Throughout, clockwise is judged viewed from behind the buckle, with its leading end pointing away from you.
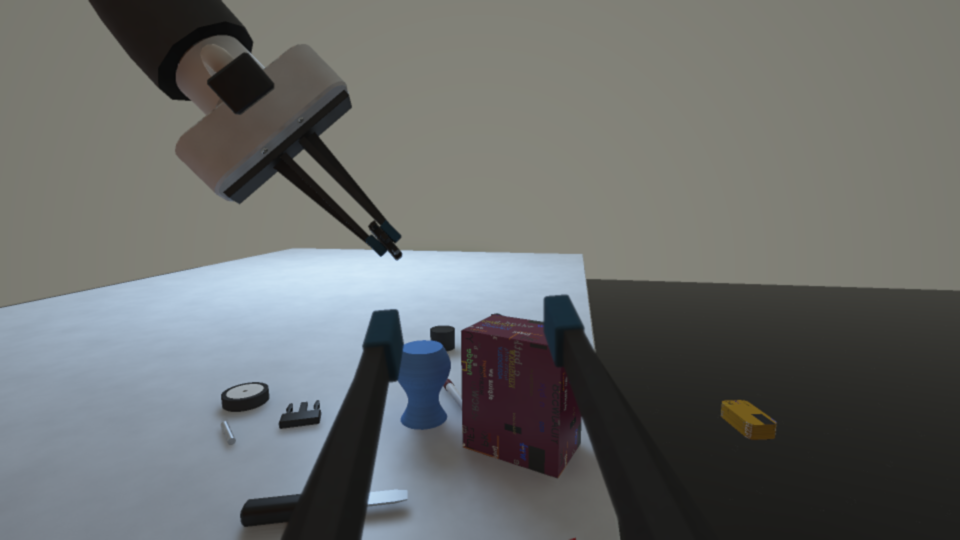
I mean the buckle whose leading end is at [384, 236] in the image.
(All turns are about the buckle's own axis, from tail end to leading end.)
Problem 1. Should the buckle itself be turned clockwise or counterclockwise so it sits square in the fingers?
clockwise
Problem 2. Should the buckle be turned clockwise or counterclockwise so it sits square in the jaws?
clockwise
